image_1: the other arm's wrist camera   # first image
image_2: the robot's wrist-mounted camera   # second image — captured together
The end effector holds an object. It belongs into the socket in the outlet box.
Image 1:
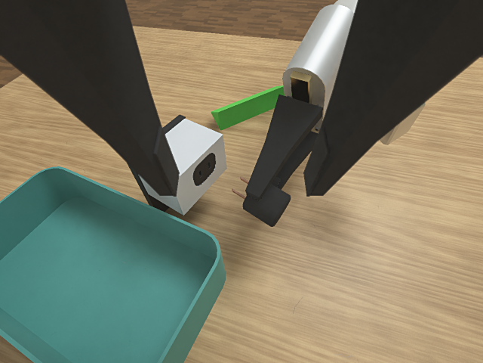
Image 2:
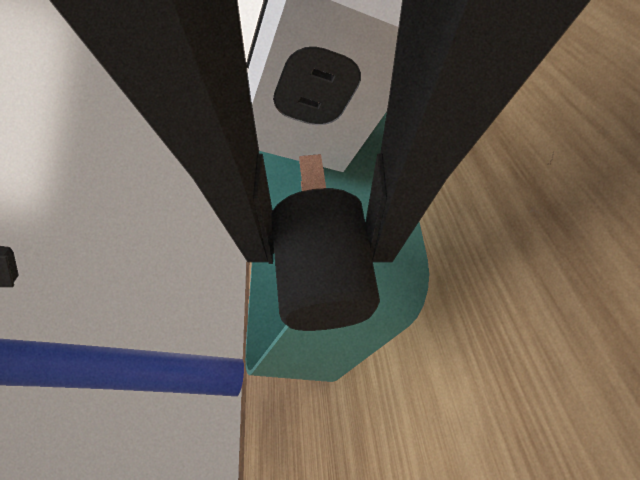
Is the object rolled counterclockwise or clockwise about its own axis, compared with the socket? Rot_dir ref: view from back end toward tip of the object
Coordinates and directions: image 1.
Counterclockwise

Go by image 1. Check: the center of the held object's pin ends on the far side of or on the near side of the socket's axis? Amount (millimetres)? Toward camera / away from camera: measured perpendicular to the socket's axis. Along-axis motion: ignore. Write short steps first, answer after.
Image 1: tip at (236, 183), socket at (205, 169)
Image 2: tip at (310, 168), socket at (315, 89)
Let g be the gap along the axis, d the offset away from image 1's camera, and s the offset downward in image 1
s ≈ -1.0 mm
In image 1 it looks 29.2 mm out along the axis: 0.86 g + 0.5 d = 29.2
In image 2 it looks -1.2 mm across the axis (right is positive): 0.98 d + 0.22 s = -1.2
Solving: g = 34.5 mm, d = -1.0 mm
=> Near side, 1.0 mm

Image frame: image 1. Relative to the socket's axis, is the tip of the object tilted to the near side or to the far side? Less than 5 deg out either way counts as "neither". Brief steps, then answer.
If it were straight, the object would be seen about 67° from end-on
It's seen about 74° from end-on
Its back end leans 74 - 67 = 7° to the far side, so its tip points to the near side
=> Near side
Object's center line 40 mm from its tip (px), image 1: (276, 208)
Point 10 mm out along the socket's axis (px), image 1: (213, 173)
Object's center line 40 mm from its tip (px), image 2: (327, 295)
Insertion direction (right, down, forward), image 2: [0.01, -0.88, 0.48]
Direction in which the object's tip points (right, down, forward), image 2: [-0.12, -0.90, 0.42]
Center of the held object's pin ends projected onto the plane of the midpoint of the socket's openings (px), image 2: (312, 88)
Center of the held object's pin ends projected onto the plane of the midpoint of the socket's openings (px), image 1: (205, 168)
